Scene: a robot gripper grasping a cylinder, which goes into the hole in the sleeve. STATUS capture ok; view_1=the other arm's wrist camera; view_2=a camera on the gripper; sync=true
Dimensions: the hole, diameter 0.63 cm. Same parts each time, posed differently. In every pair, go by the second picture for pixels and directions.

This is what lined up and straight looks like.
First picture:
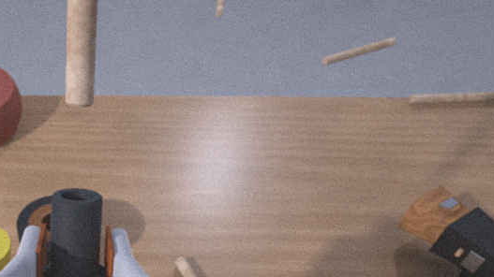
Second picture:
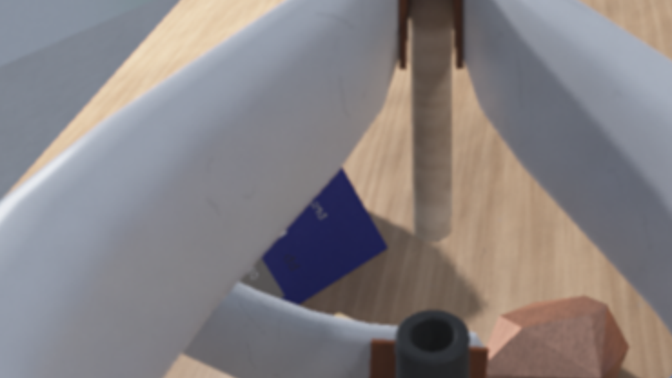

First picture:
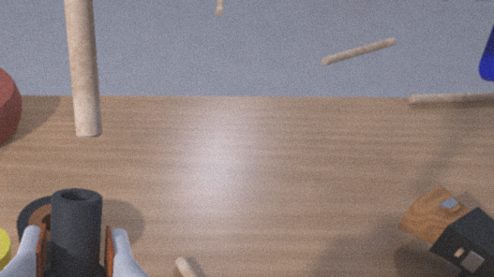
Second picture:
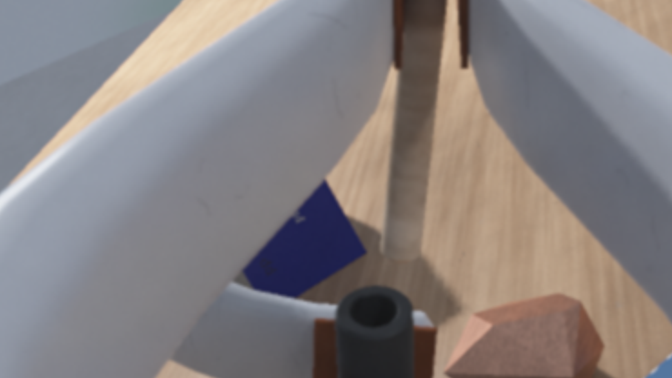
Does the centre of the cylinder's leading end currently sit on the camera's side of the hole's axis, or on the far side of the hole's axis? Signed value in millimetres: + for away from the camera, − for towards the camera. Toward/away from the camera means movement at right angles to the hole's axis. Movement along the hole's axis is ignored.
-2.6

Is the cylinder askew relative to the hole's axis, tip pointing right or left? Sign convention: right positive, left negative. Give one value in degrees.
-6.2

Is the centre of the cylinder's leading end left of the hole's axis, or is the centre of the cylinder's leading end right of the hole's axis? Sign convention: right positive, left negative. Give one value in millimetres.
3.6

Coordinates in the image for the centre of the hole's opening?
(374, 309)

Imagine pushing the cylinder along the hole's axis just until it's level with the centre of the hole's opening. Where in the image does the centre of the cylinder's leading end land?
(401, 321)

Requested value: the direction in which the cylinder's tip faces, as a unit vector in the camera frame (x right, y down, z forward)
[-0.10, 0.96, 0.28]
